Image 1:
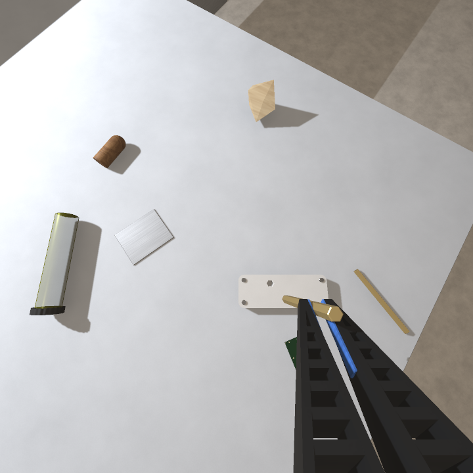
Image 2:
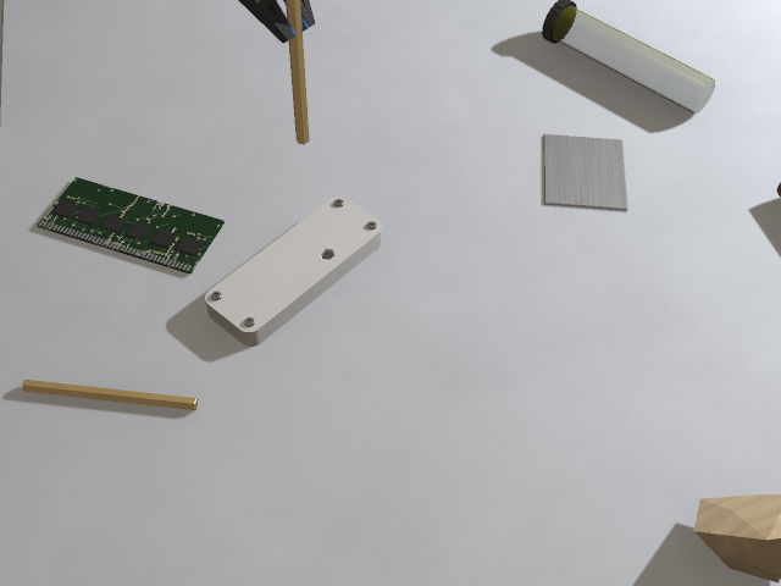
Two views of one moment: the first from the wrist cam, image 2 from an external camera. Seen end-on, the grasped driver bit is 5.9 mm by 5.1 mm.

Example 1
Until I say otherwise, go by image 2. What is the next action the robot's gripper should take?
Move the grasped driver bit 7.8 mm right and 8.0 mm to the near side. Then push it straight in.
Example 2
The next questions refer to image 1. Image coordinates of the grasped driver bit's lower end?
(285, 299)
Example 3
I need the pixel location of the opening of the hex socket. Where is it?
(270, 283)
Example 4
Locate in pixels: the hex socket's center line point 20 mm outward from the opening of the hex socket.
(273, 283)
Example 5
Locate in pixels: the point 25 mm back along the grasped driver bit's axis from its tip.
(295, 302)
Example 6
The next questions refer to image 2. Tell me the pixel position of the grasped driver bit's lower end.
(302, 140)
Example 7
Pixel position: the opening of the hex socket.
(327, 254)
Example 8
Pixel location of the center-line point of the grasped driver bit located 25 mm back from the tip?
(299, 95)
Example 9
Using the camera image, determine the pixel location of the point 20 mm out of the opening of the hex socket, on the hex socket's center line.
(325, 225)
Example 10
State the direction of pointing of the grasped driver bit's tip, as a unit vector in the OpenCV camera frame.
[-0.02, 0.63, 0.78]
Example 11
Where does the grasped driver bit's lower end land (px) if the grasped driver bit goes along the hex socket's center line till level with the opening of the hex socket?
(310, 242)
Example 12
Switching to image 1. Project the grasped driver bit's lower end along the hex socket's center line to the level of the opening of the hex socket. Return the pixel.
(271, 294)
